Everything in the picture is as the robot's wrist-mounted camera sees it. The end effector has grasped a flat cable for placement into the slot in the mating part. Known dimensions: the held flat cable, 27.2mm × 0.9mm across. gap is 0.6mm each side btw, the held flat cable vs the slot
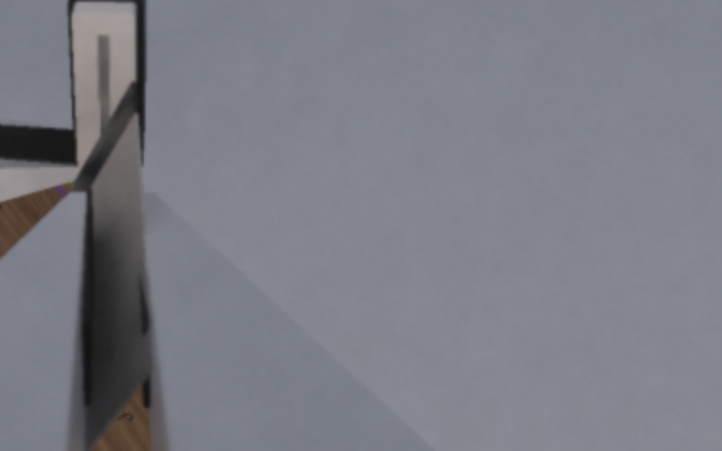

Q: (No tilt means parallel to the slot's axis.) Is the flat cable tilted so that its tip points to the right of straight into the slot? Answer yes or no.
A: no

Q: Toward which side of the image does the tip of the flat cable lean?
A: Left

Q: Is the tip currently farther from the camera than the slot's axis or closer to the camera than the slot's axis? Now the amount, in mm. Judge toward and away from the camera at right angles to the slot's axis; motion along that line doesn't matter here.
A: 5.7 mm farther

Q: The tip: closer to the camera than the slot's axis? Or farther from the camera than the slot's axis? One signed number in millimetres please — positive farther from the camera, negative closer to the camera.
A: 5.7

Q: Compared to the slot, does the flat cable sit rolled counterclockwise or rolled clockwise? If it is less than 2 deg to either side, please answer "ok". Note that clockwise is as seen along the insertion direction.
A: clockwise

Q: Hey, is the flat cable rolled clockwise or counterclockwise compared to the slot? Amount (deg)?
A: 26 deg clockwise

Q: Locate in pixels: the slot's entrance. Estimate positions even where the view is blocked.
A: [104, 101]

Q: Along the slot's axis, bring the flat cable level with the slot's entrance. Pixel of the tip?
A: [104, 125]

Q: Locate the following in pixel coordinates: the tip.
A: [103, 134]

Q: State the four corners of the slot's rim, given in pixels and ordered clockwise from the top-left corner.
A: [98, 36], [108, 36], [111, 161], [101, 160]

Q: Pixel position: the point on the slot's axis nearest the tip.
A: [103, 109]

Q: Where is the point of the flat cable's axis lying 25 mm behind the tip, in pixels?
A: [103, 229]

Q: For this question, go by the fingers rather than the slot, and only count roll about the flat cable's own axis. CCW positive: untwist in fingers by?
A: +26°

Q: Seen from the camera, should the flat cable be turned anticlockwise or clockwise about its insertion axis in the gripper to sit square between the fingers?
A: Anticlockwise

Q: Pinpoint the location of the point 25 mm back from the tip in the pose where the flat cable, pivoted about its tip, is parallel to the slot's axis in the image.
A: [91, 222]

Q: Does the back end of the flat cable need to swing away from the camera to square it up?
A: No

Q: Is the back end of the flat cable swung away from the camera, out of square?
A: Yes

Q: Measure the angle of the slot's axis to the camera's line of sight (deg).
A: 32
